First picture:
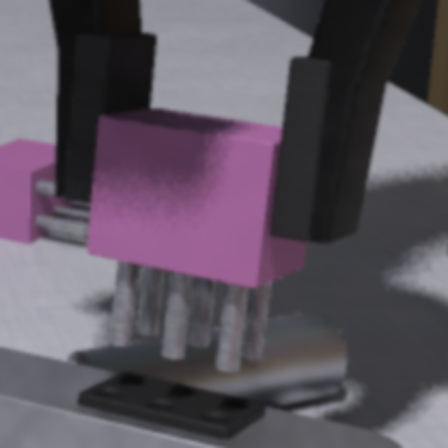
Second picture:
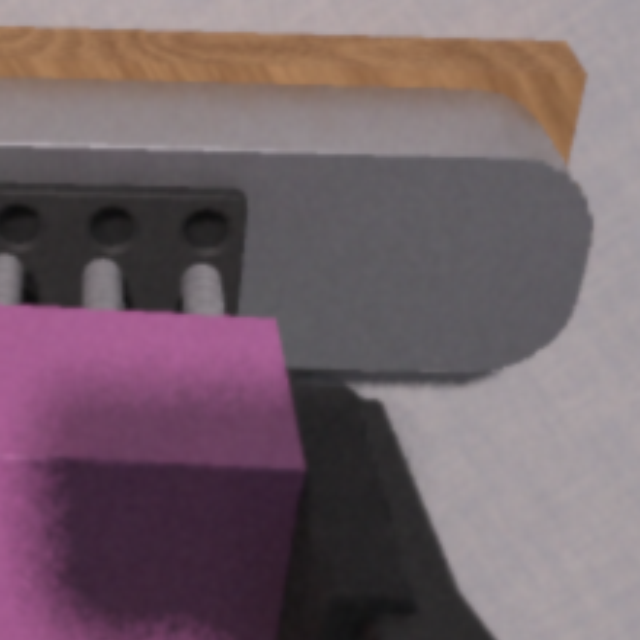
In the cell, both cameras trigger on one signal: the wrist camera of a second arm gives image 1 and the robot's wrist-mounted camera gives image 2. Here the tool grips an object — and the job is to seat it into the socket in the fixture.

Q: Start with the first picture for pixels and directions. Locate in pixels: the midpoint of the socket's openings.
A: (172, 397)

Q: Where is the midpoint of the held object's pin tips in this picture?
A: (185, 349)

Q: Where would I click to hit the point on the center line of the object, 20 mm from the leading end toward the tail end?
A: (196, 254)

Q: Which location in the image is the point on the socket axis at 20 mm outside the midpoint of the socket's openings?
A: (182, 304)

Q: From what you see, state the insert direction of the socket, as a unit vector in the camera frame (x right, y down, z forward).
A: [-0.08, 0.96, 0.27]

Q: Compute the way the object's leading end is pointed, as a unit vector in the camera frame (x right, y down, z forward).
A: [-0.08, 0.96, 0.28]

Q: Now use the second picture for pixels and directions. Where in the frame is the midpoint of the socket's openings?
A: (110, 270)

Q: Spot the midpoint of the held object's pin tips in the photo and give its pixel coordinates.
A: (99, 318)

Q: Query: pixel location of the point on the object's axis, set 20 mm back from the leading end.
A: (99, 410)

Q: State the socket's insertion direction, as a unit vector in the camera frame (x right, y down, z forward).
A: [0.01, -0.52, 0.86]

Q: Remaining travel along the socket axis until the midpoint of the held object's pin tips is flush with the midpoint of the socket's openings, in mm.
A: 10.5 mm

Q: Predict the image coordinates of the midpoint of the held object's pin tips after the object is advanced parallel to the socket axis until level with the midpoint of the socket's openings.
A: (98, 276)

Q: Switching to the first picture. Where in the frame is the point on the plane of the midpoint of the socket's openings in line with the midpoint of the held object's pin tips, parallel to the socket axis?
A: (180, 398)

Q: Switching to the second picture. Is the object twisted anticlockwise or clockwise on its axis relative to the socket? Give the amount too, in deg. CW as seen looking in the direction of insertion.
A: Clockwise, 1°

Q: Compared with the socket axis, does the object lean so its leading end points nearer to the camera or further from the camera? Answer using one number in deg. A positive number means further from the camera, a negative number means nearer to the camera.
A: 0

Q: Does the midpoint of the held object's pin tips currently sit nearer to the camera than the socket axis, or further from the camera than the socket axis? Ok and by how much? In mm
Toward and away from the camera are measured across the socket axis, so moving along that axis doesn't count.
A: Further, 0.8 mm

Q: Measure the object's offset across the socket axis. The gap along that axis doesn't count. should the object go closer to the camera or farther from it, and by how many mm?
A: closer to the camera, 0.8 mm

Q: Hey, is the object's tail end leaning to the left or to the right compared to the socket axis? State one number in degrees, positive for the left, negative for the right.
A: 1

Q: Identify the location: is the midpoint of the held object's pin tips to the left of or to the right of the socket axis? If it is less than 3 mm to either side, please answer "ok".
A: ok

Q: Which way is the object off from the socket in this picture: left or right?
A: left
